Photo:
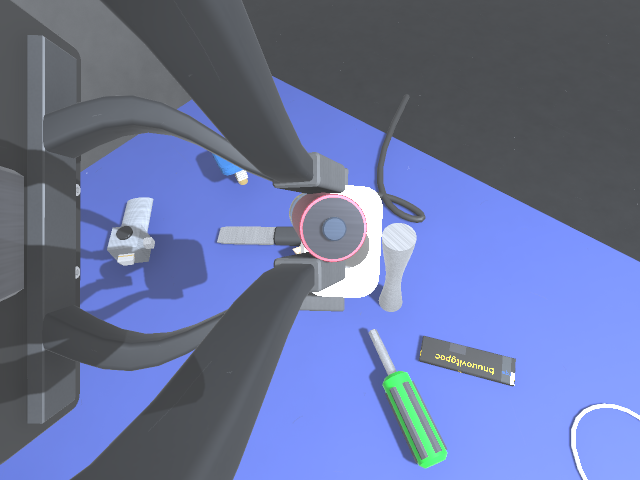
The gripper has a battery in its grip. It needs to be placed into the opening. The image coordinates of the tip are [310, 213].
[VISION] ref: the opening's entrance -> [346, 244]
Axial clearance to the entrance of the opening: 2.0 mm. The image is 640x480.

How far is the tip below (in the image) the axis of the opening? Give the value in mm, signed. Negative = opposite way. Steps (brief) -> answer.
Tip at [310, 213], opening at [346, 244]
Gap along the axis ≈ 2.0 mm
Pushed straight in, it lands at [310, 213]
Its miss has a component of 31.5 px toward the top of the picture
Scale that way ≈ 3.0 px/mm
Offset = 31.5 / 3.0 = 10.5 mm
Answer: -10.5

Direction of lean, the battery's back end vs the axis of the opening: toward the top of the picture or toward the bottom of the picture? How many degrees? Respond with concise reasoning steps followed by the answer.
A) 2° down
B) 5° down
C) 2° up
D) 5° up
Tip at [310, 213]
50 mm back along its center line: [333, 228]
If it were straight, that would be at [323, 207]
The difference has a component of 21.0 px toward the bottom of the picture
At about 4.86 px/mm, that's 21.0 / 4.86 = 4.3 mm
Its back end leans asin(4.3 / 50) = 5° that way, so its tip points toward the top of the picture
Answer: B
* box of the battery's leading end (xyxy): [289, 191, 332, 234]
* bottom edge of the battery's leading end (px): [310, 235]
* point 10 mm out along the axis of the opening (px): [351, 246]
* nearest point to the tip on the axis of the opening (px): [347, 245]
